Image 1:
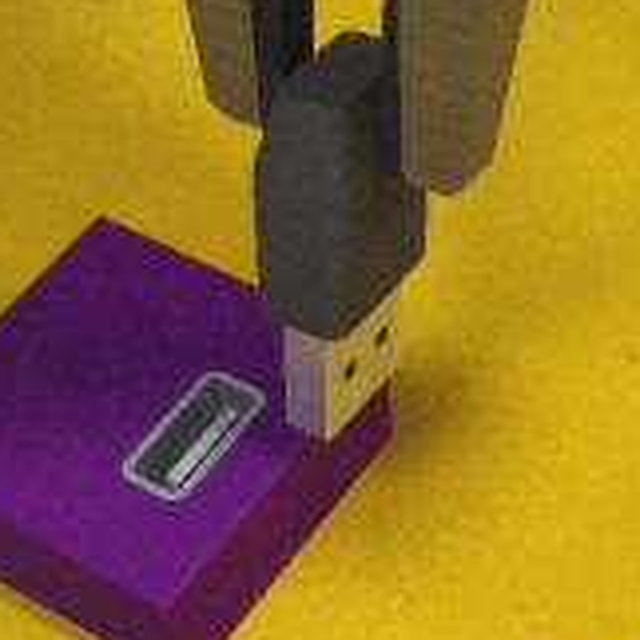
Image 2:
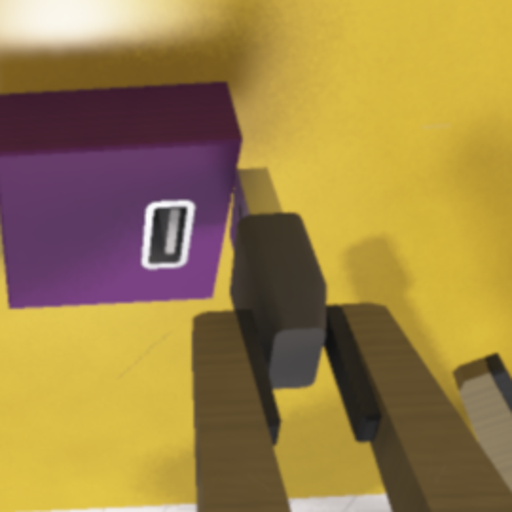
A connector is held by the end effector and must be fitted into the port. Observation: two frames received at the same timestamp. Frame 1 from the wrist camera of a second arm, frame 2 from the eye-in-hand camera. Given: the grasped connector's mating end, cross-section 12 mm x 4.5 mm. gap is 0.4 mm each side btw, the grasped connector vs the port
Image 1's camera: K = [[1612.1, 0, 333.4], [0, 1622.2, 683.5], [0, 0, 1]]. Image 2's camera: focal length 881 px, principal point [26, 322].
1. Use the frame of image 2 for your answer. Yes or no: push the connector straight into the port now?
No. Swing the connector's tail end 8 deg farther from the camera, pivoting on its leading end. Shift the connector 0.0124 m left and 0.0059 m farther from the camera. Then push it straight in.
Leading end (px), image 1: [343, 395]
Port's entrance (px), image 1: [194, 434]
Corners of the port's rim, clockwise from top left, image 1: [212, 376], [258, 398], [175, 494], [128, 470]
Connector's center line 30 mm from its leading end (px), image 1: [342, 85]
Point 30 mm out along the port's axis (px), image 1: [138, 171]
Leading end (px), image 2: [247, 202]
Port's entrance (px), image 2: [167, 235]
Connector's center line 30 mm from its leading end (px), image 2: [293, 351]
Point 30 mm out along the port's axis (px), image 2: [196, 399]
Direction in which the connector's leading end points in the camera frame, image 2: [0.00, -0.69, 0.72]
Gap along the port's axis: 0.0026 m
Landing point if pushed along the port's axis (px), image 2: [244, 189]
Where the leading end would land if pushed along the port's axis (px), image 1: [345, 414]
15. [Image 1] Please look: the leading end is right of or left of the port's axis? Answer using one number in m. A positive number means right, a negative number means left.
+0.0137
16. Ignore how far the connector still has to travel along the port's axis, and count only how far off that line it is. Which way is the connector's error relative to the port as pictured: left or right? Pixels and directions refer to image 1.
Right
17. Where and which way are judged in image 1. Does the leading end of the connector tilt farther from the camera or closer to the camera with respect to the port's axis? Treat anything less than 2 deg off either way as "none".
Closer
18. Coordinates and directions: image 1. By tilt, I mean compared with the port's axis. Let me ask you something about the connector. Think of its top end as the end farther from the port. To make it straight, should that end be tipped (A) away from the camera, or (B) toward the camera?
B
